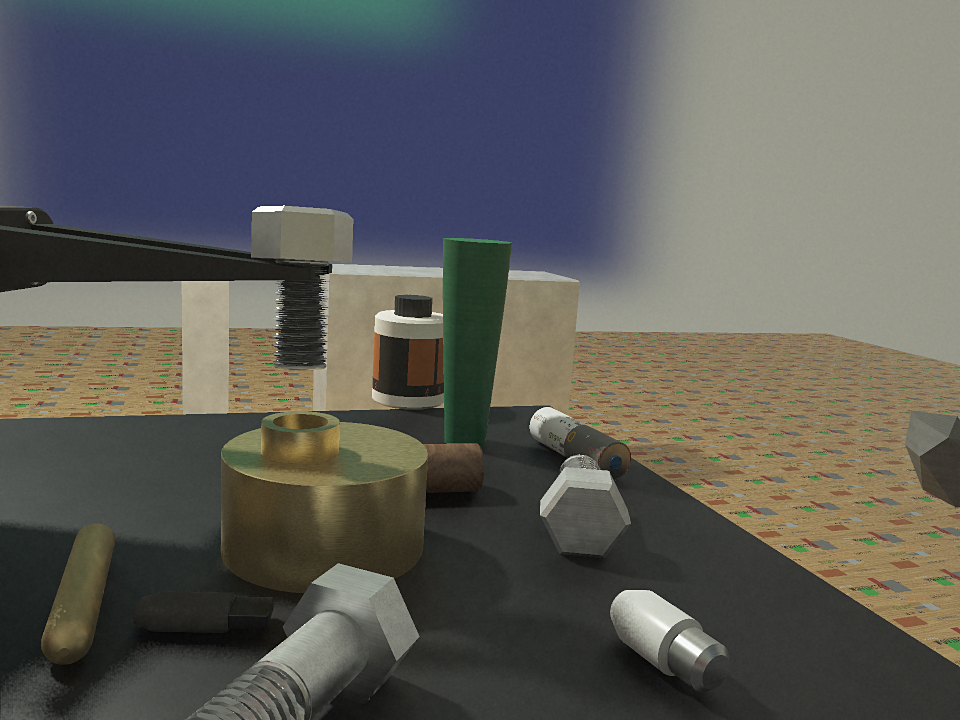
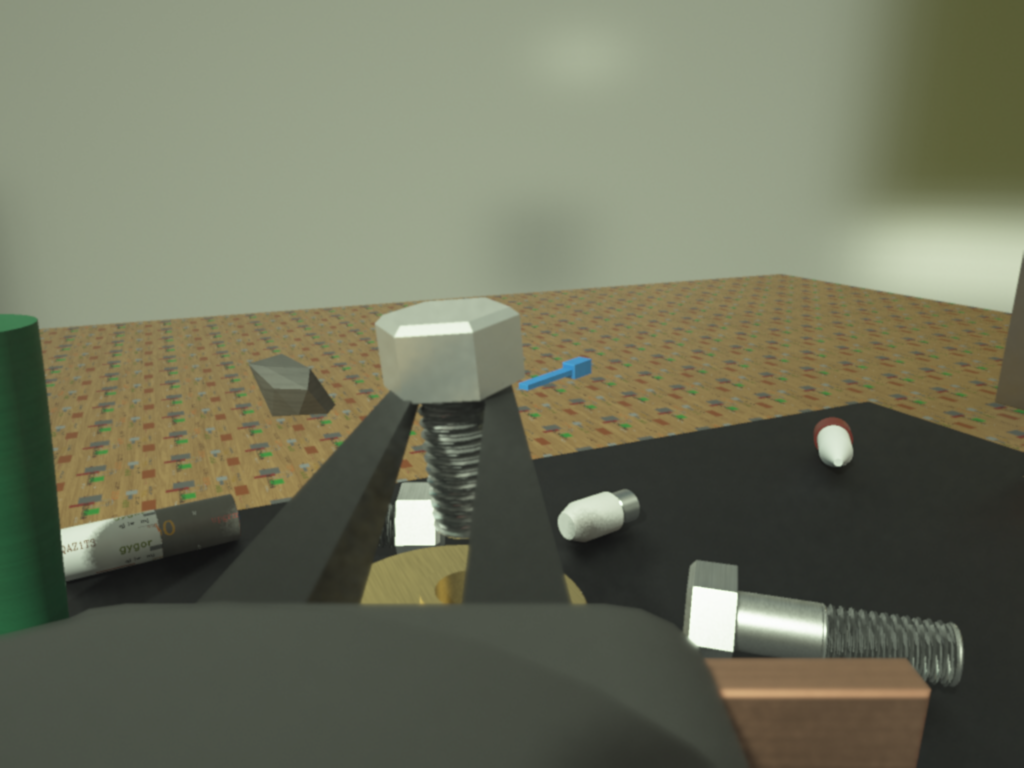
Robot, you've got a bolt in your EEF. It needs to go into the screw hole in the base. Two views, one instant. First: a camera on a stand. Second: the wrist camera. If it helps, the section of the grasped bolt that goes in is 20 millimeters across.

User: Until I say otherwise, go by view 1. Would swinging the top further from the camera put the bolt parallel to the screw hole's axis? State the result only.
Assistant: no

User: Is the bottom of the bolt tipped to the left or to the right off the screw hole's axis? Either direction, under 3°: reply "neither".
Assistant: neither
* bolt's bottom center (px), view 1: (300, 367)
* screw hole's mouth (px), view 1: (300, 421)
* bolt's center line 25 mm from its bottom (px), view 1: (301, 299)
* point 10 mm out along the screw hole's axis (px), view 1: (301, 395)
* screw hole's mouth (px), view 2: (471, 588)
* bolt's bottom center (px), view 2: (470, 521)
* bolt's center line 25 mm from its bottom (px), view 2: (460, 434)
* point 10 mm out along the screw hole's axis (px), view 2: (471, 556)
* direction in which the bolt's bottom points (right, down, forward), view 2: [0.09, 0.95, 0.31]
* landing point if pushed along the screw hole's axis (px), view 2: (471, 590)
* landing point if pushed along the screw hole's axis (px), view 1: (298, 421)
